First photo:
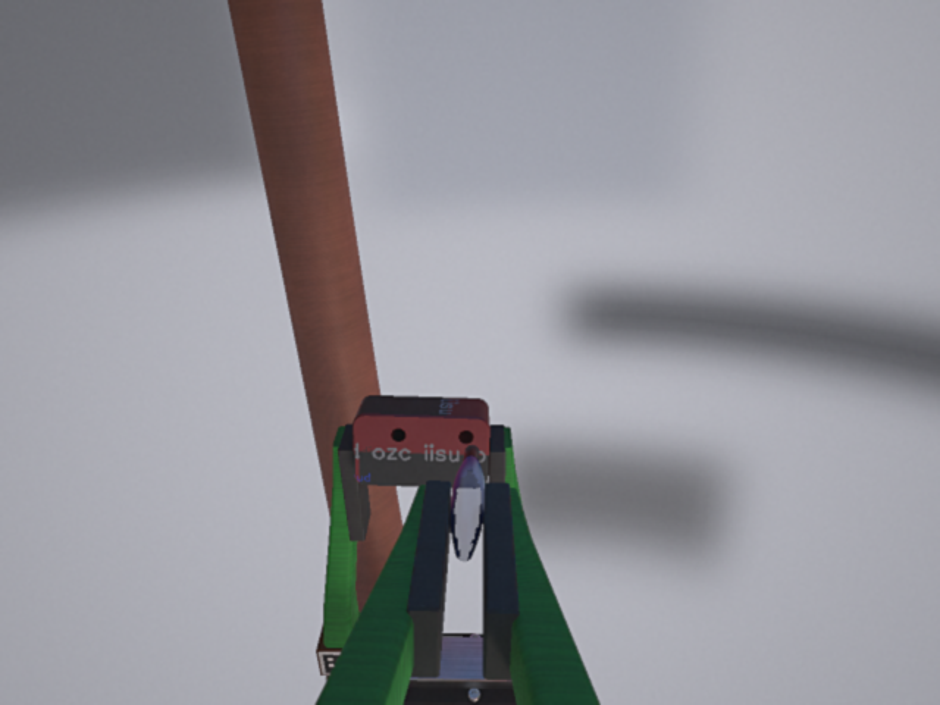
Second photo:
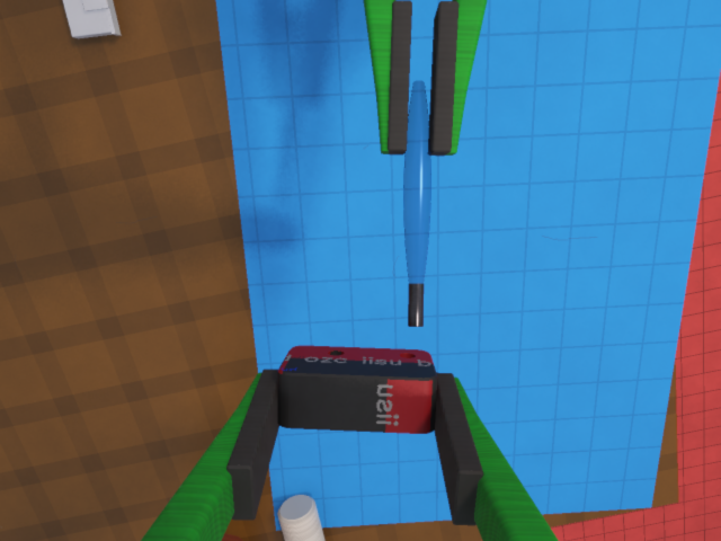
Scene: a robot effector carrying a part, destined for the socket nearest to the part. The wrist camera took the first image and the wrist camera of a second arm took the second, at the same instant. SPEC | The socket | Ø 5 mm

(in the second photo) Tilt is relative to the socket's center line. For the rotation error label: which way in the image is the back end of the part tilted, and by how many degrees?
Left, 2°
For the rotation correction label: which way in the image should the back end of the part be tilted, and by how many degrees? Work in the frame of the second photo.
Right, 2°
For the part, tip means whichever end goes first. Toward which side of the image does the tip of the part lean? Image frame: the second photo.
Right
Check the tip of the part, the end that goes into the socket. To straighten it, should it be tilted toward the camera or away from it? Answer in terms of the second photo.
Away from it
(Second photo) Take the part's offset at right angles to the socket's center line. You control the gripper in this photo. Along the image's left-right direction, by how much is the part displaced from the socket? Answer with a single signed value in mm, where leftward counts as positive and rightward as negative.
-2.1 mm
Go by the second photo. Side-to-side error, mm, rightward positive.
2.1 mm
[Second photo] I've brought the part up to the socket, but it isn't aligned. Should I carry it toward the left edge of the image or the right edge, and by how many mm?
The left edge, 2.1 mm
